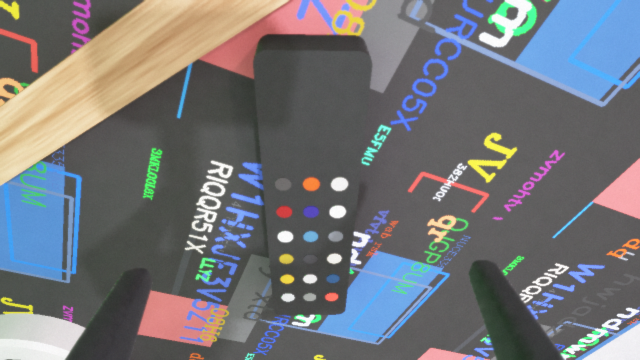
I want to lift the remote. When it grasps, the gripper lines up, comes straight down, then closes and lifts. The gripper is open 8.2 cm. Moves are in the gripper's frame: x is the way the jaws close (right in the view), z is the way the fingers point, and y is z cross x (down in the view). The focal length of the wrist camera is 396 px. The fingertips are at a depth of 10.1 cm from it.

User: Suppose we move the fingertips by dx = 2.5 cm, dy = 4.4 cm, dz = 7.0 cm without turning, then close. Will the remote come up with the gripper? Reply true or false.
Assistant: false

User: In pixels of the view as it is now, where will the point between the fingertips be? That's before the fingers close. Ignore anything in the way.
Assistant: [364, 210]

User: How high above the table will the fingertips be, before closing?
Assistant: 1.2 cm
